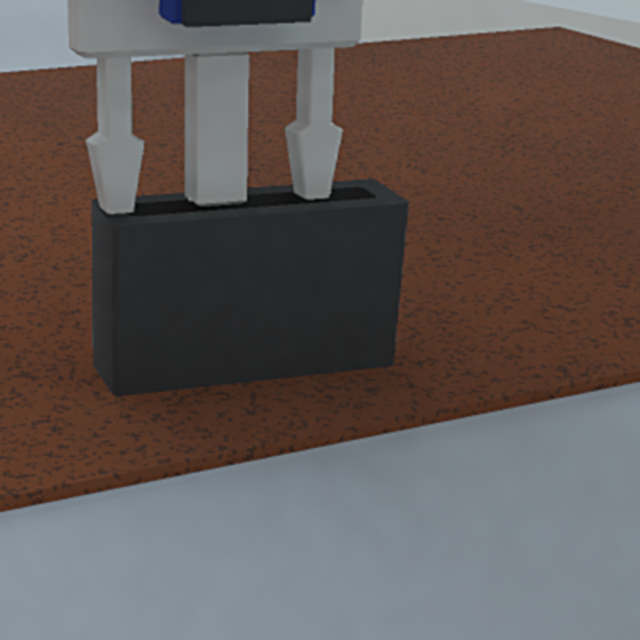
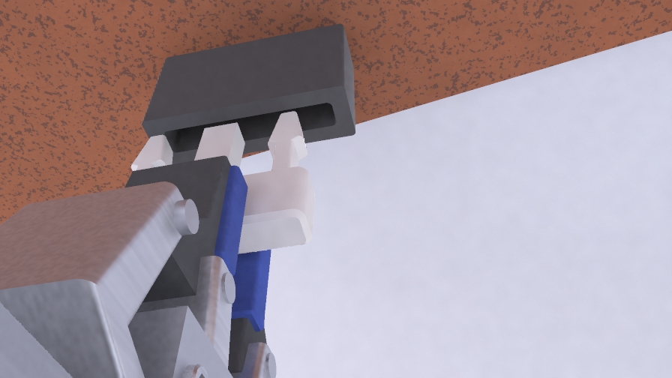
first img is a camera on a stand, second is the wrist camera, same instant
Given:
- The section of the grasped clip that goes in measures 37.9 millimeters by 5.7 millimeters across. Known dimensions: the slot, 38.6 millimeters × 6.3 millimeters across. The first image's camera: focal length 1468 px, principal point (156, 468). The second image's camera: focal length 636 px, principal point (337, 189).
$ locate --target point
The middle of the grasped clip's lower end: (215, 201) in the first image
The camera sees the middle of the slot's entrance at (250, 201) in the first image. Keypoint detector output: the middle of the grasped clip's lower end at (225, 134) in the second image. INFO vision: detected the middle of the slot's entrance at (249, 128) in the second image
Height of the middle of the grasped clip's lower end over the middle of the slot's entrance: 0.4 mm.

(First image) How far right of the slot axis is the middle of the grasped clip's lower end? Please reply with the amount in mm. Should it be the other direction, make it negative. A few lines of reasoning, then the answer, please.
Leading end at (215, 201), slot at (250, 201)
Gap along the axis ≈ 0.4 mm
Pushed straight in, it lands at (215, 204)
Its miss has a component of 35.1 px left
Scale that way ≈ 6.78 px/mm
Offset = 35.1 / 6.78 = 5.2 mm
Answer: -5.2
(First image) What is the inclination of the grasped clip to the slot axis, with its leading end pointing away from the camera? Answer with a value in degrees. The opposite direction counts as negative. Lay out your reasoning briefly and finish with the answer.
If it were straight, the grasped clip would be seen about 73° from end-on
It's seen about 78° from end-on
Its tail end leans 78 - 73 = 5° away from the camera, so its leading end points towards the camera
Answer: -5
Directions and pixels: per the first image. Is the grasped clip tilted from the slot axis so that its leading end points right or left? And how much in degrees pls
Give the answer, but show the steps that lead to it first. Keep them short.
Leading end at (215, 201)
20 mm back along its center line: (216, 61)
If it were straight, that would be at (220, 63)
The difference has a component of 3.6 px left
At about 7.08 px/mm, that's 3.6 / 7.08 = 0.5 mm
Its tail end leans asin(0.5 / 20) = 1° that way, so its leading end points right
Answer: right, 1°
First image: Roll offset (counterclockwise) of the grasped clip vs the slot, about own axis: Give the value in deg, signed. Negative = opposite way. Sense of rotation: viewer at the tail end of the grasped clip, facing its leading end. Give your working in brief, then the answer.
Across its leading end, its midline runs from (103, 209) to (323, 193)
Matched to the slot, that would run from (103, 209) to (323, 193)
So it's rolled about 0°
Answer: 0
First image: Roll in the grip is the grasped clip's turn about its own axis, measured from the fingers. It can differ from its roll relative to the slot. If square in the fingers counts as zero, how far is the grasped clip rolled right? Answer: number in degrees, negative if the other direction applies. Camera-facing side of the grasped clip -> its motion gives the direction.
0
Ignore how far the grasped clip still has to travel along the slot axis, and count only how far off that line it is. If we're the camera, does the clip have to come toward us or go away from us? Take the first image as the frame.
away from us
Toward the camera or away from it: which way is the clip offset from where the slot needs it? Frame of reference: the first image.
Toward
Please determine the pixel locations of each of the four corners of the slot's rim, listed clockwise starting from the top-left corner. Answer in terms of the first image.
(119, 204), (361, 186), (379, 197), (131, 216)
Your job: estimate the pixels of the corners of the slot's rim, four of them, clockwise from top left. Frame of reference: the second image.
(162, 132), (331, 101), (337, 124), (173, 153)
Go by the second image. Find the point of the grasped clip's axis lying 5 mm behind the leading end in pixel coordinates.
(221, 147)
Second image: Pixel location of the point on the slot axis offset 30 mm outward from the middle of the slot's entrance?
(233, 227)
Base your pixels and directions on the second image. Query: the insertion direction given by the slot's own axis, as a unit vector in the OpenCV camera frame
[0.00, -0.69, 0.73]
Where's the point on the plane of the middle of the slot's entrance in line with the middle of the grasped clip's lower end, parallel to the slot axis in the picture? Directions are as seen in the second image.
(225, 133)
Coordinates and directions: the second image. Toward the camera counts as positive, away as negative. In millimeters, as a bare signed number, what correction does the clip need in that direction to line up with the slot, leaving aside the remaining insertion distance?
2.7
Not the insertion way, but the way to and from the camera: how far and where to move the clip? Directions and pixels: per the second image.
2.7 mm closer to the camera
